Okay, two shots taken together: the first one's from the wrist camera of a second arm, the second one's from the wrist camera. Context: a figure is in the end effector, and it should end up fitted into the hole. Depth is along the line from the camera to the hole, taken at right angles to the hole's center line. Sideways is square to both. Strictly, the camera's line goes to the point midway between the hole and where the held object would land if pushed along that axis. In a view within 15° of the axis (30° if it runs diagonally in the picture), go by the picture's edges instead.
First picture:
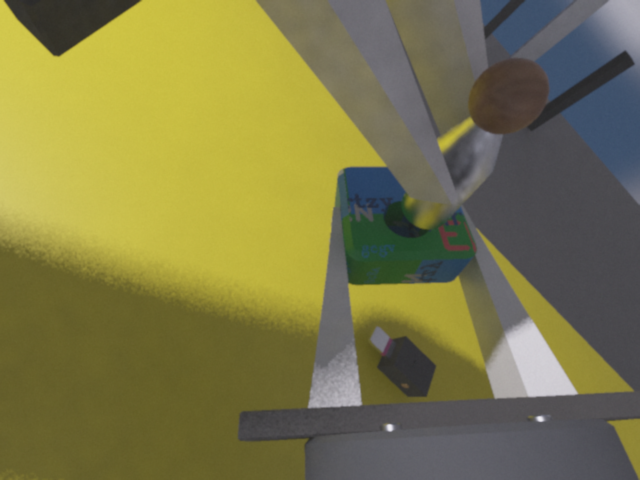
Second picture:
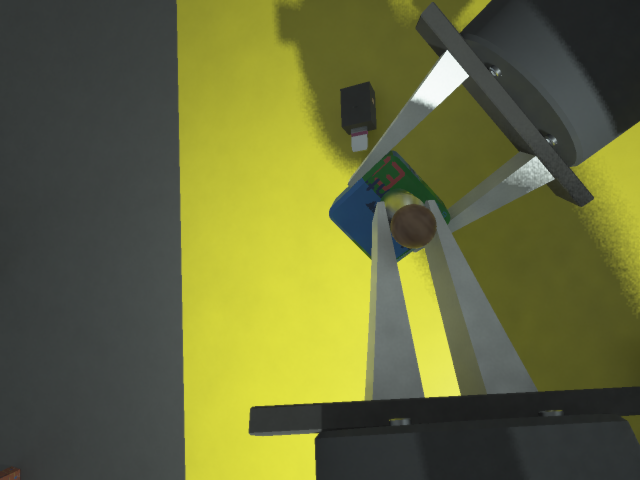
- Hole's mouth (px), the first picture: (407, 218)
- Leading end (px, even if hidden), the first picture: (424, 208)
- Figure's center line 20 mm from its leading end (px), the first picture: (454, 168)
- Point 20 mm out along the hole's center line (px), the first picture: (425, 174)
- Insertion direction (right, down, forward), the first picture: [-0.03, 0.57, 0.82]
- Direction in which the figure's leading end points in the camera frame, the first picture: [-0.09, 0.43, 0.90]
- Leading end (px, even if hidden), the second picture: (397, 206)
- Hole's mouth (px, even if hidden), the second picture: (397, 208)
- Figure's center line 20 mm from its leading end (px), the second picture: (403, 213)
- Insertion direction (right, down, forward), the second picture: [0.20, -0.39, 0.90]
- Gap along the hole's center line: 7.5 mm
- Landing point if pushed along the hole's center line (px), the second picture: (396, 201)
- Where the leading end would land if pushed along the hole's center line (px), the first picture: (417, 223)
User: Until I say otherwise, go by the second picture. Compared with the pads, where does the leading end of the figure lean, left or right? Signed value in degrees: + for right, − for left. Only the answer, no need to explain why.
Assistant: 9
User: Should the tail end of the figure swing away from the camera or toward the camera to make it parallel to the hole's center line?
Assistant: Away
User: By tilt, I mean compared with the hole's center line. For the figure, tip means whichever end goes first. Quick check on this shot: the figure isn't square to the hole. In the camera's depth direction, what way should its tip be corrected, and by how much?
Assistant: Toward the camera, 8°
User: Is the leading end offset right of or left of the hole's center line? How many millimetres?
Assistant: 0.2 mm left
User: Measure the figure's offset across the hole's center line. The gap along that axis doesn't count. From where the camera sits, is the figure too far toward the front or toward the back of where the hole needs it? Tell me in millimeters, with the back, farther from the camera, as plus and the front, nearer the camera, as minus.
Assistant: -3.7 mm
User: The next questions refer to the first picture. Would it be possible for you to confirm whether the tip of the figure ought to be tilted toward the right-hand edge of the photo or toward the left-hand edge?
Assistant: It ought to be tilted toward the right-hand edge.
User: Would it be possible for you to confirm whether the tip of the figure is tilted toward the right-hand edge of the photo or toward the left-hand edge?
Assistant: It is tilted toward the left-hand edge.
